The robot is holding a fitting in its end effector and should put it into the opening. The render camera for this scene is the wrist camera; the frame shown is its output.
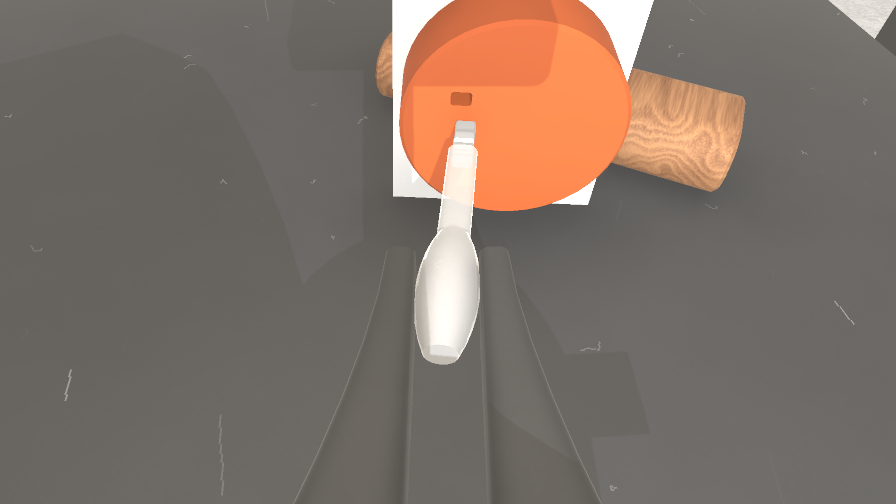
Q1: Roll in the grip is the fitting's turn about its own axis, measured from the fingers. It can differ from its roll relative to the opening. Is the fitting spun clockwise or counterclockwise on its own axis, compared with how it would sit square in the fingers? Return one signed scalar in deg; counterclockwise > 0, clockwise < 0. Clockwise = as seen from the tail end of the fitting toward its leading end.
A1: 0

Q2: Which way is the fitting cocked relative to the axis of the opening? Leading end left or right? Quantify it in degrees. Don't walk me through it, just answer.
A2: right, 5°

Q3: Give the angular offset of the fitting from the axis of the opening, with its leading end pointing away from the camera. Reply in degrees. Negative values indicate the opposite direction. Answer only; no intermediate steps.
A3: 1

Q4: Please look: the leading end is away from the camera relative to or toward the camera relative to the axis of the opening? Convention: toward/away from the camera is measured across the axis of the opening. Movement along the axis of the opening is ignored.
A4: away

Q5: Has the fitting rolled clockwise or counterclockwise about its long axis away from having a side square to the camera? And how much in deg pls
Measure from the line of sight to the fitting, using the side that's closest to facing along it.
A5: counterclockwise, 4°
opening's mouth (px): [461, 99]
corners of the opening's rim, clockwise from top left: [451, 91], [472, 92], [471, 106], [450, 105]
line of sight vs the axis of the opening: 34°
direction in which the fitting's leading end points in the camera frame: [0.09, -0.73, 0.68]
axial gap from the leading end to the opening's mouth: 1.1 mm
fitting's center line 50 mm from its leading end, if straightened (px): [471, 275]
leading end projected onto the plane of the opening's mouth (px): [465, 124]
